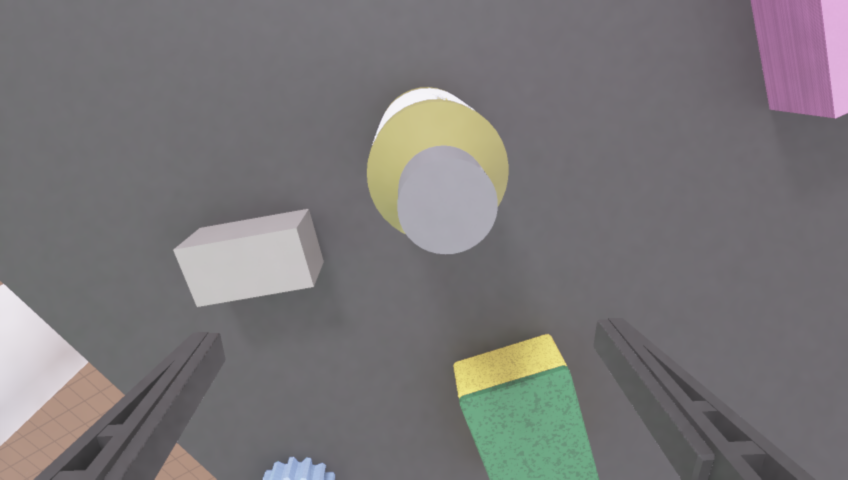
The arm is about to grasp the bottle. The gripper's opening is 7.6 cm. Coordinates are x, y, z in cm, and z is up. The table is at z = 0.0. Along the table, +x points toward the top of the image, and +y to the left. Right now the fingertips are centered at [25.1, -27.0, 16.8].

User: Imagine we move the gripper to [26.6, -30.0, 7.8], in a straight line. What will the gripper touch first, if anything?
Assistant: The bottle

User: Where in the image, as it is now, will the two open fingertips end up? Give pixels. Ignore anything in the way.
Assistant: [386, 171] and [585, 167]
